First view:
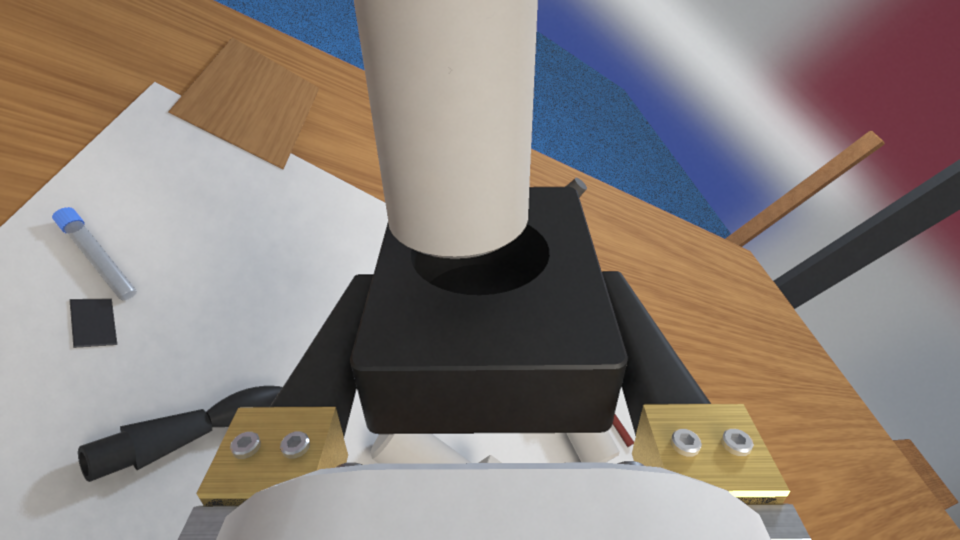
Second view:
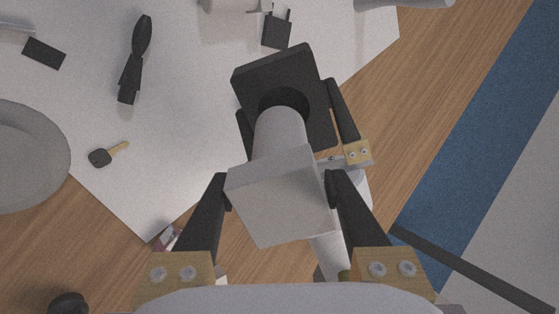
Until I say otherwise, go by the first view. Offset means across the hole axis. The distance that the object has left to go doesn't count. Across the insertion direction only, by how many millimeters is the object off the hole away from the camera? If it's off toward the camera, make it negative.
-4.2 mm
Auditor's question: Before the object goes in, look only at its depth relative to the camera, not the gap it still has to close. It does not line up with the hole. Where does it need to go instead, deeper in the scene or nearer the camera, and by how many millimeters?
Deeper in the scene, 4.2 mm
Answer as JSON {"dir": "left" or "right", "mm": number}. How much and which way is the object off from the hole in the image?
{"dir": "left", "mm": 4.5}
